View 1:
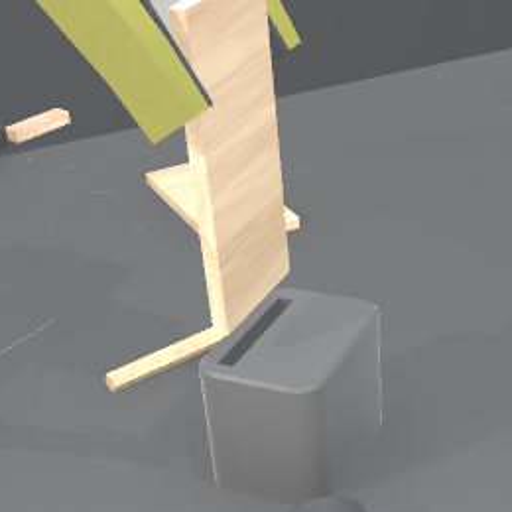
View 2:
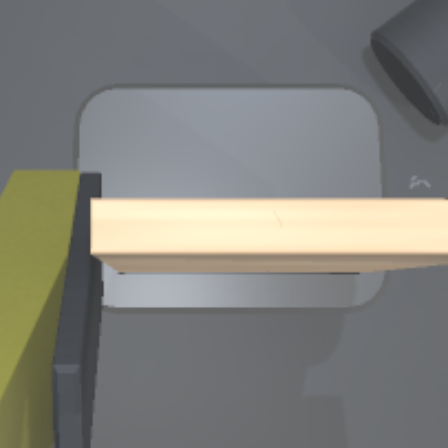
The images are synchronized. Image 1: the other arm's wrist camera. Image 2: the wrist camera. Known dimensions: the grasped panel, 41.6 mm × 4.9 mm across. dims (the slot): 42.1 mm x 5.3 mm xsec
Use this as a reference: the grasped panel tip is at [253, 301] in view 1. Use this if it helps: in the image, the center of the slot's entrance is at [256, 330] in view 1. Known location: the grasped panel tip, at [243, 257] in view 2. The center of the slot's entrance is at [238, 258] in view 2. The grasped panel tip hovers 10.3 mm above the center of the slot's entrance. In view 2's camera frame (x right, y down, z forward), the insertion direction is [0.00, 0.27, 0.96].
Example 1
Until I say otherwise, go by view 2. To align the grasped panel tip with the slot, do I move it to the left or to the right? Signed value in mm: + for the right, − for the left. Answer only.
-0.2
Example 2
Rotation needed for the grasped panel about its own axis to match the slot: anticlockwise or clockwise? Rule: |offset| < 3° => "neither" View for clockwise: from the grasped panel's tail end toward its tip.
neither
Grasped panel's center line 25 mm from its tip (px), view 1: [244, 225]
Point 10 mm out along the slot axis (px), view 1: [253, 302]
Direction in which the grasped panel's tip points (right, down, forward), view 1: [0.08, 0.79, 0.61]
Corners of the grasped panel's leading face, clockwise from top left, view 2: [119, 242], [368, 242], [369, 272], [118, 272]
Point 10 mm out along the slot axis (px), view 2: [242, 256]
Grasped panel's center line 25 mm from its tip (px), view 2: [256, 251]
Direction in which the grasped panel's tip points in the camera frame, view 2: [0.00, 0.27, 0.96]
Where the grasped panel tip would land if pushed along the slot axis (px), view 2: [239, 259]
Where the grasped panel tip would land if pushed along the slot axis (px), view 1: [256, 330]
